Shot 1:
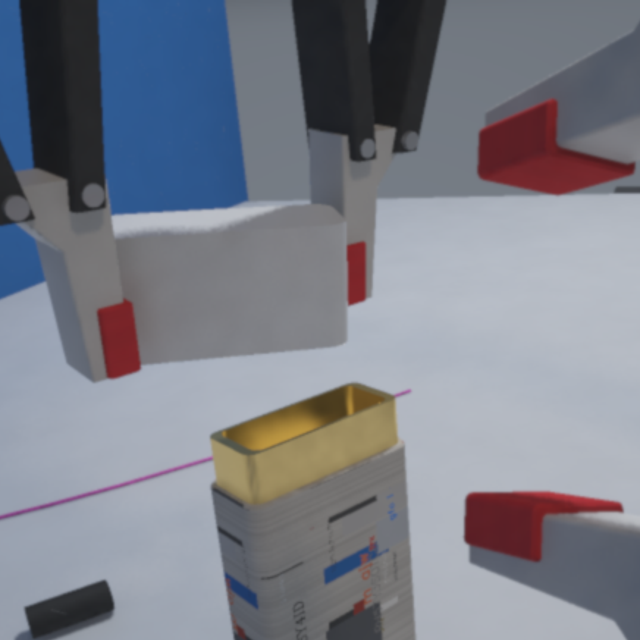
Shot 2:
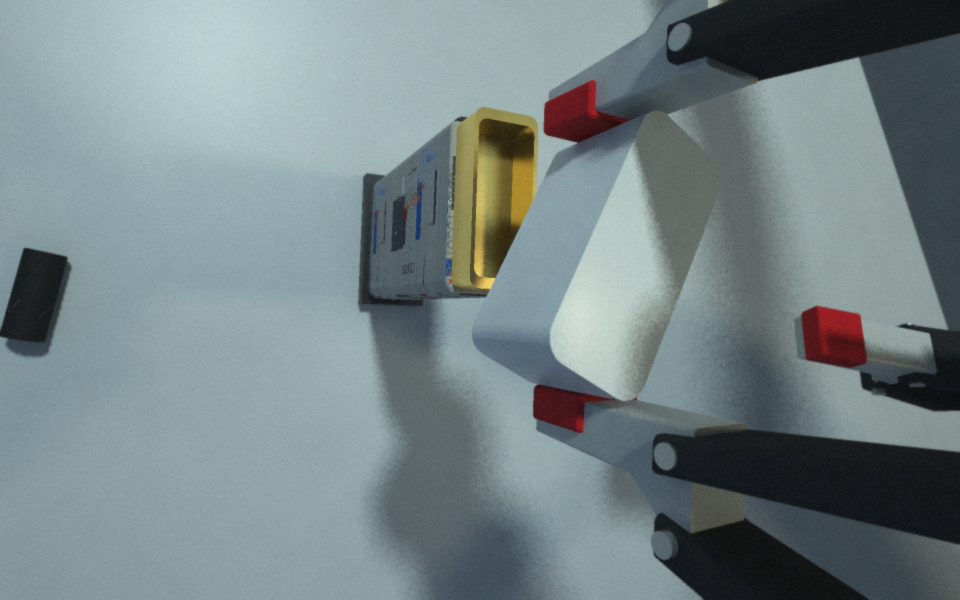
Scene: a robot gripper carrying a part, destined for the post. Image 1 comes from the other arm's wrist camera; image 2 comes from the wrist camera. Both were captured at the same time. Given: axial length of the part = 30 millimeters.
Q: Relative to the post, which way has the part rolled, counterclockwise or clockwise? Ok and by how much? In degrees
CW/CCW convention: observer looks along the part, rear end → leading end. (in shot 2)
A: 27 degrees clockwise

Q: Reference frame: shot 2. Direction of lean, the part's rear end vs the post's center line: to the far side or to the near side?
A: Far side

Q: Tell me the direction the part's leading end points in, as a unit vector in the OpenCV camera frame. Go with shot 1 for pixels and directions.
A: [0.01, 0.91, 0.40]

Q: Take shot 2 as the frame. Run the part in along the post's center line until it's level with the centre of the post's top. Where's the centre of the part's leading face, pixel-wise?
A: (502, 270)

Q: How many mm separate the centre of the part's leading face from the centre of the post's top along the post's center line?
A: 27.8 mm

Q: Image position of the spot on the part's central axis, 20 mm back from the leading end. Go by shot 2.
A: (608, 256)

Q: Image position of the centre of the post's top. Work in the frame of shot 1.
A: (306, 415)

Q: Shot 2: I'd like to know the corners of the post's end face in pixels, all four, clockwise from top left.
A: (475, 105), (538, 117), (532, 291), (469, 287)

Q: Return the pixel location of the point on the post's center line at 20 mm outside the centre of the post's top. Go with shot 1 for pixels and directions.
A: (299, 347)

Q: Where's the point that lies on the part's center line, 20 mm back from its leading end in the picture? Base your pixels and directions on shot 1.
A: (224, 261)

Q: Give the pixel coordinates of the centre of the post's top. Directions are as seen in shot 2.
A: (505, 200)

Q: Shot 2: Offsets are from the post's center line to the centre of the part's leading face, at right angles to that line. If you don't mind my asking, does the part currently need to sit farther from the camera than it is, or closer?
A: farther

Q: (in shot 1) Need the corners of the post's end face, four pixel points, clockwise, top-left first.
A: (205, 435), (353, 381), (400, 397), (248, 457)

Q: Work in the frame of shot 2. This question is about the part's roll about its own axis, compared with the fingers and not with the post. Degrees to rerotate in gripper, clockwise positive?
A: -27°

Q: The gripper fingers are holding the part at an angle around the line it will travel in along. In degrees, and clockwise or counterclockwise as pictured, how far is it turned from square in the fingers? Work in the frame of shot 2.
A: 27 degrees, clockwise

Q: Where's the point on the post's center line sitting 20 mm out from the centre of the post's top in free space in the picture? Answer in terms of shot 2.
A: (540, 187)

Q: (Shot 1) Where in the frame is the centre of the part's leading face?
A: (230, 339)

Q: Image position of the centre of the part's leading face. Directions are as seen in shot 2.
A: (553, 263)

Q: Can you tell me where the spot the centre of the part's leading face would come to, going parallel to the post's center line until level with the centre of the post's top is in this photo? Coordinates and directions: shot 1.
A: (244, 439)

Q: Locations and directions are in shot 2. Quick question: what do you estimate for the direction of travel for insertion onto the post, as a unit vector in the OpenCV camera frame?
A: [-0.41, 0.01, 0.91]

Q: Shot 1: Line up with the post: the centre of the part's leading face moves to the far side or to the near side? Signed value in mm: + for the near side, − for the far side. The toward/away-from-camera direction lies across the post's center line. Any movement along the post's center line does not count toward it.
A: -11.2
